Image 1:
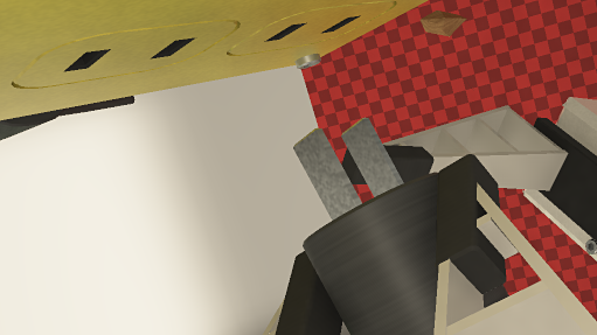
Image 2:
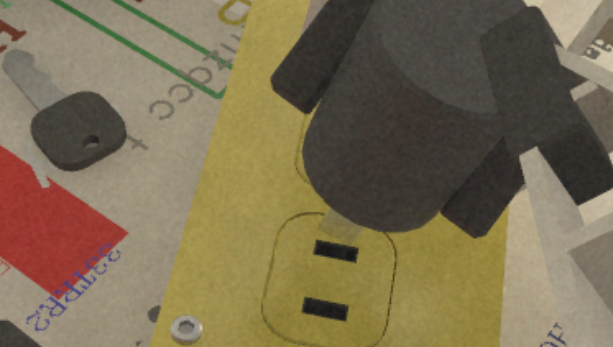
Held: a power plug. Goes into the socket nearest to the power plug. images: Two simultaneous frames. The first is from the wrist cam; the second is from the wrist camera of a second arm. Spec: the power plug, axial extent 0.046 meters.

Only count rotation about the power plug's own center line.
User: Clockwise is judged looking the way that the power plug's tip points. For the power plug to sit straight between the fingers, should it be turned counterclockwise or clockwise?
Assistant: Clockwise
